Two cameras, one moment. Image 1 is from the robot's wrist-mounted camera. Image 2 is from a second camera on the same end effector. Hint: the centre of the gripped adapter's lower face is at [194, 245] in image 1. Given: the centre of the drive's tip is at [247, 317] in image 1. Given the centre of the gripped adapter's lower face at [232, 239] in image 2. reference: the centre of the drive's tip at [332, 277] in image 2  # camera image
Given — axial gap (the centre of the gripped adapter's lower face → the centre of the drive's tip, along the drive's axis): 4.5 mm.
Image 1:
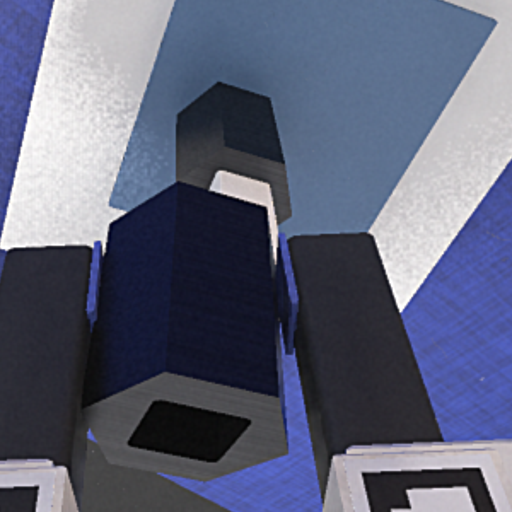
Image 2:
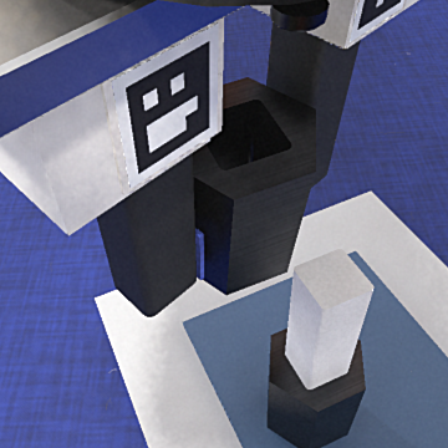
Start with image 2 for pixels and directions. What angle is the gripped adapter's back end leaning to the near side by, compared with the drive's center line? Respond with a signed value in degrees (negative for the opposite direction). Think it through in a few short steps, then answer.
Leading end at [232, 239]
30 mm back along its center line: [240, 146]
If it were straight, that would be at [227, 130]
The difference has a component of 13.7 px to the near side
At about 3.6 px/mm, that's 13.7 / 3.6 = 3.8 mm
Its back end leans asin(3.8 / 30) = 7° that way, so its leading end points to the far side
So: +7
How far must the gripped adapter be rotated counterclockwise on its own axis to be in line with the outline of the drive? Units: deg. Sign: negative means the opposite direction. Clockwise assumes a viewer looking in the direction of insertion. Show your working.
Across its leading end, its midline runs from [176, 259] to [285, 220]
Matched to the drive, that would run from [177, 260] to [285, 219]
So it's rolled about 1° clockwise
So: +1
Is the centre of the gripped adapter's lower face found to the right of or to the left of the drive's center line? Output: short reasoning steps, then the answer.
Leading end at [232, 239], drive at [332, 277]
Gap along the axis ≈ 4.5 mm
Pushed straight on, it lands at [232, 252]
Its miss has a component of 101.5 px left
Scale that way ≈ 4.54 px/mm
Offset = 101.5 / 4.54 = 22.4 mm
So: Left
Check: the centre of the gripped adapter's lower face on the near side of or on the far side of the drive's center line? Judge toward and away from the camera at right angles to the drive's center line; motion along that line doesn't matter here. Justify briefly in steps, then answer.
Image 2: leading end at [232, 239], drive at [332, 277]
Image 1: leading end at [194, 245], drive at [247, 317]
Let g be the gap along the axis, d the offset away from image 2's camera, and s the offset to the right in image 2
s ≈ -22.4 mm
In image 2 it looks 3.9 mm out along the axis: 0.61 g + 0.78 d + 0.13 s = 3.9
In image 1 it looks -12.4 mm out along the axis: 0.7 g - 0.37 d + 0.61 s = -12.4
Solving: g = 4.5 mm, d = 5.2 mm
So: Far side
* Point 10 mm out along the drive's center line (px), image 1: [251, 357]
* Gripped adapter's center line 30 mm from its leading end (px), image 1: [188, 410]
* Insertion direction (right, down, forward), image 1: [-0.01, -0.60, 0.80]
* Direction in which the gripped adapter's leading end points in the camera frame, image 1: [0.04, -0.72, 0.70]
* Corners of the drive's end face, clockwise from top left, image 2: [292, 267], [341, 247], [375, 288], [323, 311]
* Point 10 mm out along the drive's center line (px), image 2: [338, 248]
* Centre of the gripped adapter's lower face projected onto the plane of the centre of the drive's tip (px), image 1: [194, 228]
